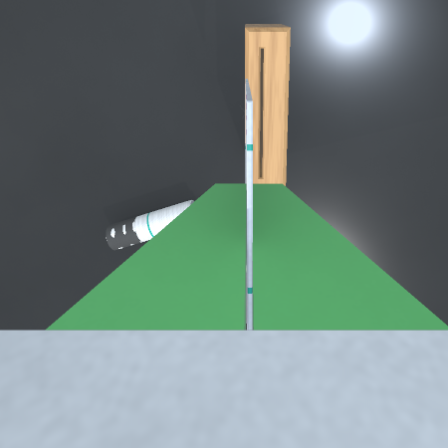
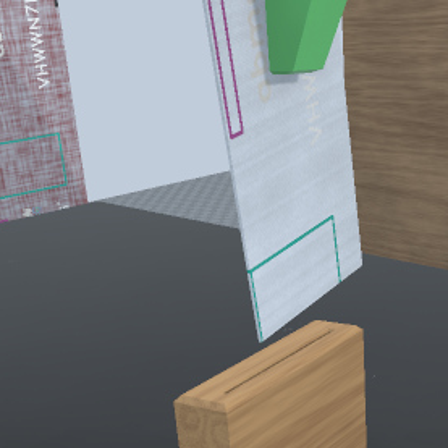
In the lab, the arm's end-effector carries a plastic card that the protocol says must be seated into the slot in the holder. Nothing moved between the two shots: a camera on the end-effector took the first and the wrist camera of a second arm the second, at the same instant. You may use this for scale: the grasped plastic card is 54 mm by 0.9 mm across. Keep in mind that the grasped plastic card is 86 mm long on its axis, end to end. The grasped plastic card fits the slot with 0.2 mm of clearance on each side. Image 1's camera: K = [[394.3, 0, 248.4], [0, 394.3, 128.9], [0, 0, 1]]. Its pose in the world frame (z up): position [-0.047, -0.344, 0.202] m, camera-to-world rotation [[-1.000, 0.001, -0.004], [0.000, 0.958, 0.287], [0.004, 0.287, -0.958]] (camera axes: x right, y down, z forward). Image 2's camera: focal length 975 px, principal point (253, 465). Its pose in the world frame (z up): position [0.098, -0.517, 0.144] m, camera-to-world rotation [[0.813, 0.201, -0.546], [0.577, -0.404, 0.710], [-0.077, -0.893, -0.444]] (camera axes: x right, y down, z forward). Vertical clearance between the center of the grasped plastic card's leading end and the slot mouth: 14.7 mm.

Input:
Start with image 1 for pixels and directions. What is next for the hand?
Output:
Tilt the plastic card's back end 7° farther from the camera, pivoting on its tip. Shift the plastic card 6.5 mm right and 9.0 mm closer to the camera. Then push it straight in.
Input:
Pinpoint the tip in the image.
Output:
(246, 150)
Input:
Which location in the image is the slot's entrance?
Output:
(261, 116)
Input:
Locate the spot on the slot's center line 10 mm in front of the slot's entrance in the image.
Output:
(262, 123)
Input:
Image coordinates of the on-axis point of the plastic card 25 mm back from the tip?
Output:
(247, 167)
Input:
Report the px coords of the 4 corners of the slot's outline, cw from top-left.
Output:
(260, 50), (263, 50), (262, 176), (259, 176)
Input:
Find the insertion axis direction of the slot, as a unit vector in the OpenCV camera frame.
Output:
[0.00, -0.29, 0.96]
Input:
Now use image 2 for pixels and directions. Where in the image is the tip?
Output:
(314, 301)
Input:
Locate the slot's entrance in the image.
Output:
(281, 358)
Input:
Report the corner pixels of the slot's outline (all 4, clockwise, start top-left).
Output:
(223, 390), (327, 330), (331, 330), (227, 391)
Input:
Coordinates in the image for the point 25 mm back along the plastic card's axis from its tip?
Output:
(302, 215)
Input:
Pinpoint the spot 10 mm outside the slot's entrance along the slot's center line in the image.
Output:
(278, 325)
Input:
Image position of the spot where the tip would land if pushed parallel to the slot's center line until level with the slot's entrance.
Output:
(316, 351)
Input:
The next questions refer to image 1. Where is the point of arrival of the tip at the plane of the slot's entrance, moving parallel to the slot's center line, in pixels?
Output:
(246, 138)
